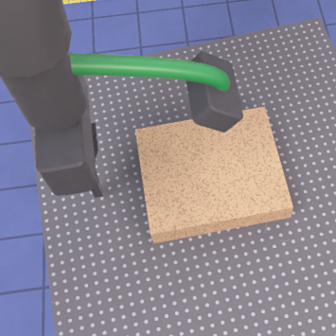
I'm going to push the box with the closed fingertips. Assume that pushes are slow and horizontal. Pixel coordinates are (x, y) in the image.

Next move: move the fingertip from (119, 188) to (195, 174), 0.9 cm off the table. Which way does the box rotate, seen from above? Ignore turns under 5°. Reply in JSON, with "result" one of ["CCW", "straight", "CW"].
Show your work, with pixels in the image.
In the image, it goes mostly right.
The center of mass is at (211, 172).
The push's line passes through the center of mass.
Pushing right, through the center of mass, slides it with almost no turn.
Answer: {"result": "straight"}
